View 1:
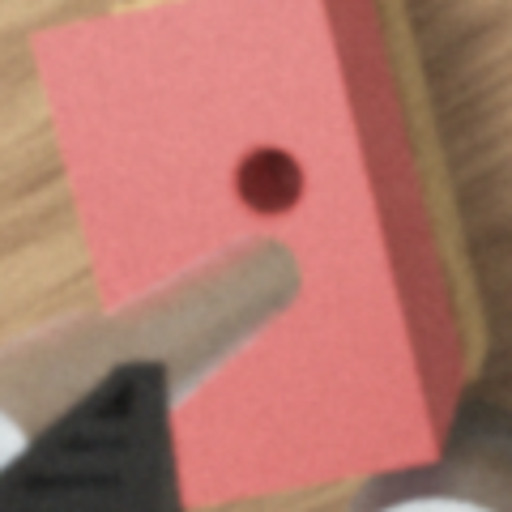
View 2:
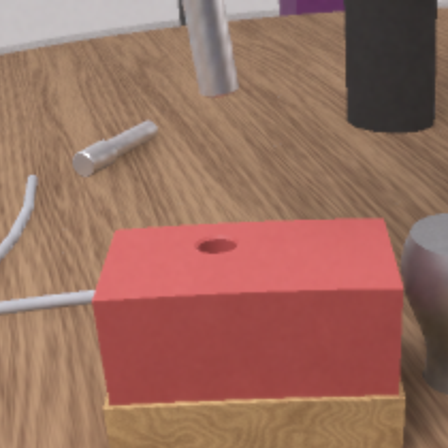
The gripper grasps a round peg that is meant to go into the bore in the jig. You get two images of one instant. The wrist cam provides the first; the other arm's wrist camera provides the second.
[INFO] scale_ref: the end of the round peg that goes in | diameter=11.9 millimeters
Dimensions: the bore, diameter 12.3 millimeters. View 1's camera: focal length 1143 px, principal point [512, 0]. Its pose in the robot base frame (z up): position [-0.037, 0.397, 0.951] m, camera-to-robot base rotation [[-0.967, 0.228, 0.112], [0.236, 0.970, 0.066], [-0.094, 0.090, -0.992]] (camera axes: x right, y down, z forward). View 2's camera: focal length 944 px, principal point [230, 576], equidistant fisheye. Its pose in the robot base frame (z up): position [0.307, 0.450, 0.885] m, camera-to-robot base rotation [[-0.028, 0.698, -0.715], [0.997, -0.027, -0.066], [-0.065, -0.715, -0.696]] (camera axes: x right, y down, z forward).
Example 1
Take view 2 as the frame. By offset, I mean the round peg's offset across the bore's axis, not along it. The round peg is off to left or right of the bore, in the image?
Right
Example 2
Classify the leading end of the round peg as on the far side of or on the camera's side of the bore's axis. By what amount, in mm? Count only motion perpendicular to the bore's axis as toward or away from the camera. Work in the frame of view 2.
13 mm to the far side
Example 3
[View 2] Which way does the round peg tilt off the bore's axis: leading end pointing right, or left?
Right
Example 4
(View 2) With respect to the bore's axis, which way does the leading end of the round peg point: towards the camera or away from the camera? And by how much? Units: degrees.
0°
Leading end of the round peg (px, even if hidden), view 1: [261, 276]
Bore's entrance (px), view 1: [268, 182]
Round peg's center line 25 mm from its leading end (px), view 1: [182, 330]
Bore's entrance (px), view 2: [216, 244]
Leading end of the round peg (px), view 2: [219, 93]
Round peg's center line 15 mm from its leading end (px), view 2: [211, 47]
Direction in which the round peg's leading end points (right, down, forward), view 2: [0.16, 0.70, 0.70]
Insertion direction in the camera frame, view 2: [0.07, 0.72, 0.70]
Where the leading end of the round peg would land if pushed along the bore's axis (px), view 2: [229, 227]
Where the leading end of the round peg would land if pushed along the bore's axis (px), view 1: [344, 187]
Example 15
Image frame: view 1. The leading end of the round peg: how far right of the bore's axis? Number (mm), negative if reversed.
+13
